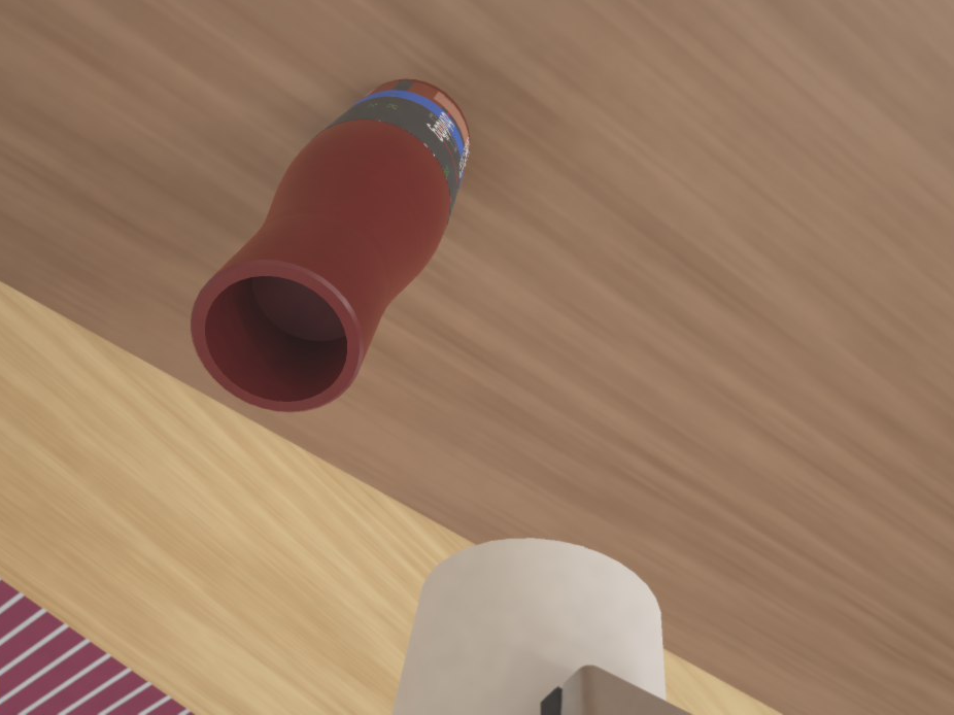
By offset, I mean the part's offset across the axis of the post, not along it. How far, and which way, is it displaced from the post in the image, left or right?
34.1 mm right

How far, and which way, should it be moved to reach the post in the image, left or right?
34.1 mm left

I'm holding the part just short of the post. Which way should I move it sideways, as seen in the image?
Left.

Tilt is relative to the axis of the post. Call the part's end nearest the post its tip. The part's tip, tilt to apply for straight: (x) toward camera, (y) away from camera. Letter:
y

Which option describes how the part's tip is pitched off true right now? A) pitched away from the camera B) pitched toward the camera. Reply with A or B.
B

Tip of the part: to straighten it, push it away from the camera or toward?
Away

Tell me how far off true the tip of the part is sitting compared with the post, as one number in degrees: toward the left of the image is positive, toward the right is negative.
-2°

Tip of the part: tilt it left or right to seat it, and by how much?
Left by 2°

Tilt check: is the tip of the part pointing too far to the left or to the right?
right

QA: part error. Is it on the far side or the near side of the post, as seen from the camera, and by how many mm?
Far side, 9.1 mm
